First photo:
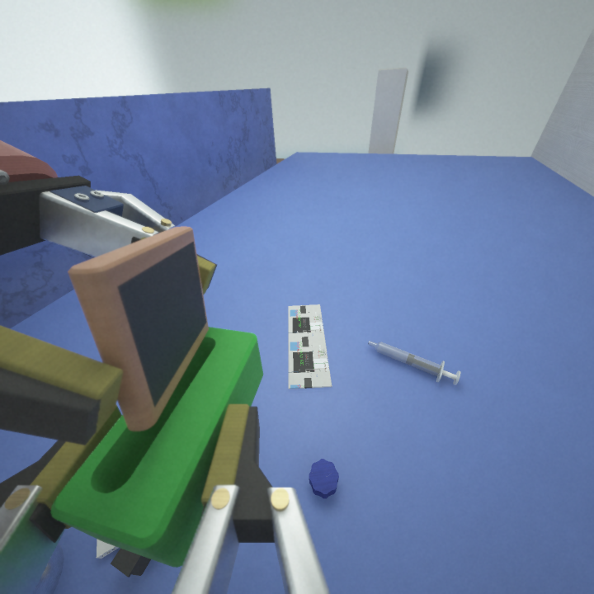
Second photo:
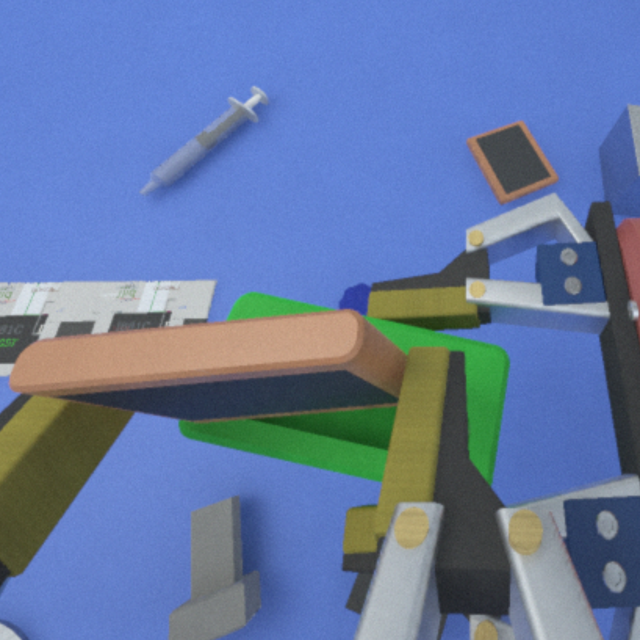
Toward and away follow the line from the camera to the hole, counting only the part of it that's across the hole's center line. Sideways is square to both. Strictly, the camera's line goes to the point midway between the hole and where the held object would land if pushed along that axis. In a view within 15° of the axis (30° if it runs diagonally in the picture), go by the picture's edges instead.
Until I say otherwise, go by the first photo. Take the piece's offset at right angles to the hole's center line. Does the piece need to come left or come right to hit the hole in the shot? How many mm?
Left, 7.3 mm
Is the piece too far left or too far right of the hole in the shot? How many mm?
Right, 7.3 mm
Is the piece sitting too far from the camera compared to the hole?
Yes
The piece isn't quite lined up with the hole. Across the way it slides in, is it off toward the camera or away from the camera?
away
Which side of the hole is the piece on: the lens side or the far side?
the far side
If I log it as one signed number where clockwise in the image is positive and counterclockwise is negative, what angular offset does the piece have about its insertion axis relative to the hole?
-14.1°
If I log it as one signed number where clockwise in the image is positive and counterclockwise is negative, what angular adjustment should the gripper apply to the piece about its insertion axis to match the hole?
14.1°
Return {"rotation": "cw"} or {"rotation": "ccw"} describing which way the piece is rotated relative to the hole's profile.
{"rotation": "ccw"}
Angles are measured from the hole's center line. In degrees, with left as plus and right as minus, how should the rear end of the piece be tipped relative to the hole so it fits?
+9.4°
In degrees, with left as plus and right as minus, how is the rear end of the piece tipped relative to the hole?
-9.4°
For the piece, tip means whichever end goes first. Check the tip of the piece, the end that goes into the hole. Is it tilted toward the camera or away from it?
Toward the camera
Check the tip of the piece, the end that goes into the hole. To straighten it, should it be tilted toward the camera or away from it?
Away from it
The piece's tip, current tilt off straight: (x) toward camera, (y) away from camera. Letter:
x
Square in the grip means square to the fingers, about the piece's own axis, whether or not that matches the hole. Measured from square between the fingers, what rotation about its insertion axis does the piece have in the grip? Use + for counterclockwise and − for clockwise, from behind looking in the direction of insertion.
4.5°
